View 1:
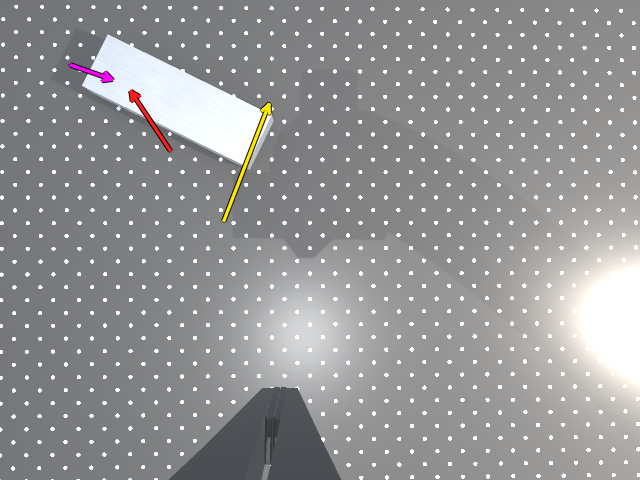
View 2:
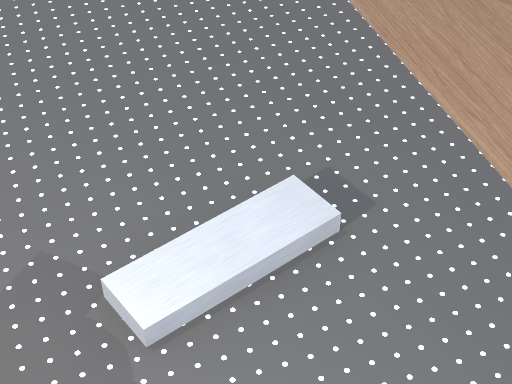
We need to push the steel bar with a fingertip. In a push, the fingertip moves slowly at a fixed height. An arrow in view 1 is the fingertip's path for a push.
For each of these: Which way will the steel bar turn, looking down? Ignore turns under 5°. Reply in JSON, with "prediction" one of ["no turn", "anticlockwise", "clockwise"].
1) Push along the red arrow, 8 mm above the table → {"prediction": "clockwise"}
